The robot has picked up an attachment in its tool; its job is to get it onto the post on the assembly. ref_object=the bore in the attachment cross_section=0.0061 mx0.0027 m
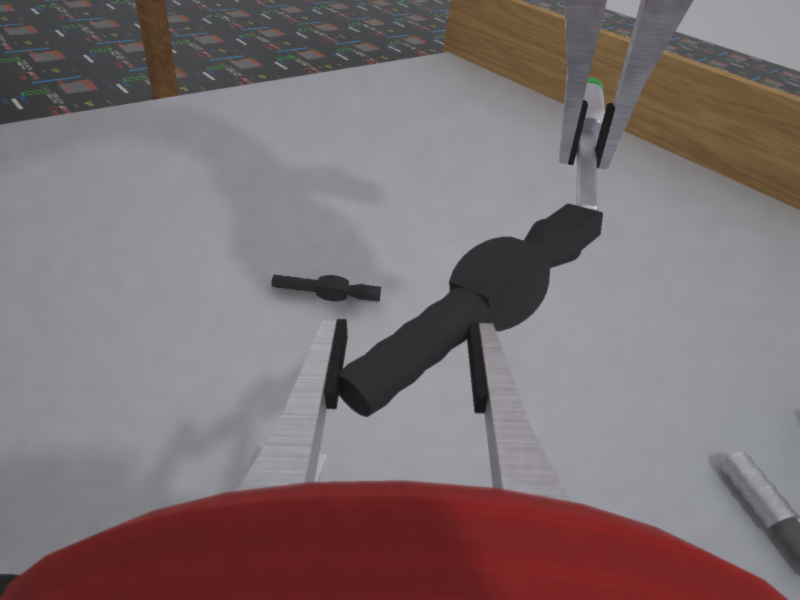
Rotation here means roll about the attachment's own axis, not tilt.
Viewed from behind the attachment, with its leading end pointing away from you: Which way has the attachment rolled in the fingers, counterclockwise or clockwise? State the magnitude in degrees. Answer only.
Counterclockwise, 9 deg
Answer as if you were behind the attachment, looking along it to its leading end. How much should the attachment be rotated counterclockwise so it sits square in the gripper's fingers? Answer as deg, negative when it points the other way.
-9
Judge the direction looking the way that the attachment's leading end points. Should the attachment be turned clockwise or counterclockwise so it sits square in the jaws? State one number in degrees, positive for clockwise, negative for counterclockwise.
9
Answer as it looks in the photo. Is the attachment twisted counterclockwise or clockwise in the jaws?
Counterclockwise
